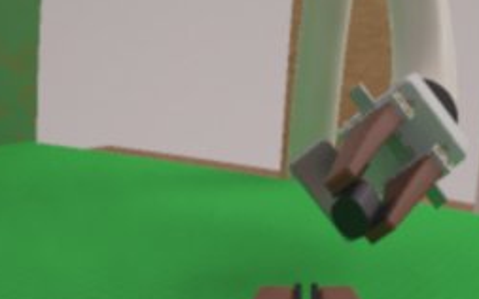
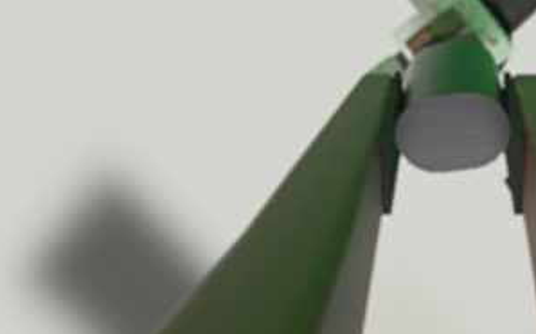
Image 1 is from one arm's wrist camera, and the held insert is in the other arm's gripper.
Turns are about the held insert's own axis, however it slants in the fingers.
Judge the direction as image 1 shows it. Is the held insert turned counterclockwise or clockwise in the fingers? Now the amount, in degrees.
clockwise, 8 degrees
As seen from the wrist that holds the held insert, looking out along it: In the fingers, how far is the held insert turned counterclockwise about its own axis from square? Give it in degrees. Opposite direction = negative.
8
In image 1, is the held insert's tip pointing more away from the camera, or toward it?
toward
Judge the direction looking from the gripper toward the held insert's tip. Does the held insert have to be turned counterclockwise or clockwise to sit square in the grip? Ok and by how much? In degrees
clockwise, 8 degrees
